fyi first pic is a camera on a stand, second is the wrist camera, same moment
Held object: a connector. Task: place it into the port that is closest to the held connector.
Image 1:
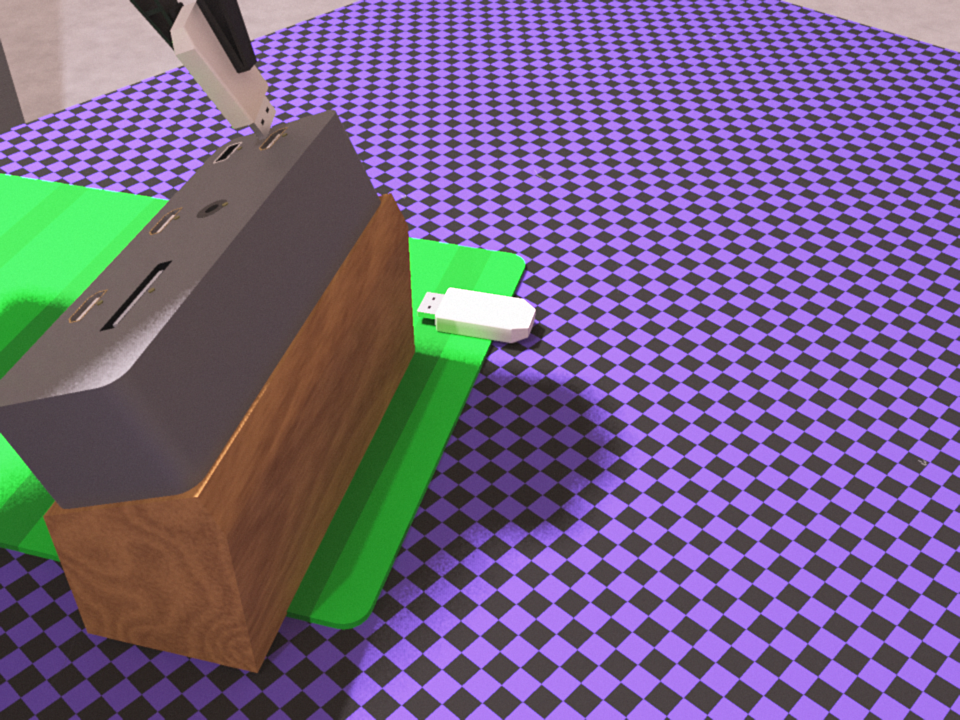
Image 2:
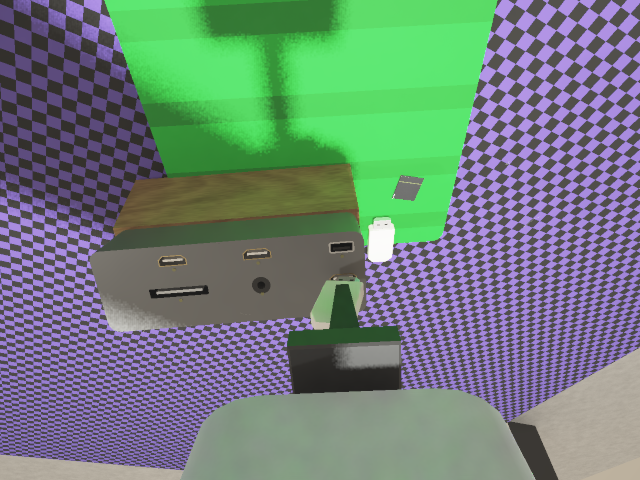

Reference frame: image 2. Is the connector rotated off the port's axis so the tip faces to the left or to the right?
right
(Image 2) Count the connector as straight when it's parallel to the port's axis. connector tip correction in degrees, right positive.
-16
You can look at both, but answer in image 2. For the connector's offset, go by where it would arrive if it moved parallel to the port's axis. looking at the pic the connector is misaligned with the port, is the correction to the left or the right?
to the left
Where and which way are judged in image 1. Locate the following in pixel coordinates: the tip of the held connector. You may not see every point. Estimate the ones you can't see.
(266, 126)
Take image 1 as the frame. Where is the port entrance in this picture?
(272, 139)
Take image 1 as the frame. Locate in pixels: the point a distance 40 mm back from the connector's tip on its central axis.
(197, 35)
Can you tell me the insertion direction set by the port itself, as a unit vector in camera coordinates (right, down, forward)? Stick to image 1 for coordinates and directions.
[0.38, 0.77, 0.51]
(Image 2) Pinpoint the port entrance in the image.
(343, 278)
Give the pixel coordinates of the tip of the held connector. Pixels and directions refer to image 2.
(347, 280)
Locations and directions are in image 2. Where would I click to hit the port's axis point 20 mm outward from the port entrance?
(346, 295)
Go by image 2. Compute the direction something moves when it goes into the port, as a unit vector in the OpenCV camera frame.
[-0.03, -0.35, 0.94]
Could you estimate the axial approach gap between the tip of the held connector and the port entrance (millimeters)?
4.1 mm
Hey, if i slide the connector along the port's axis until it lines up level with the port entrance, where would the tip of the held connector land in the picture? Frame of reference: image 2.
(347, 276)
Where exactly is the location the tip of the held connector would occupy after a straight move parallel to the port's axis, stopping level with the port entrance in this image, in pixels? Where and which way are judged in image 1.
(272, 137)
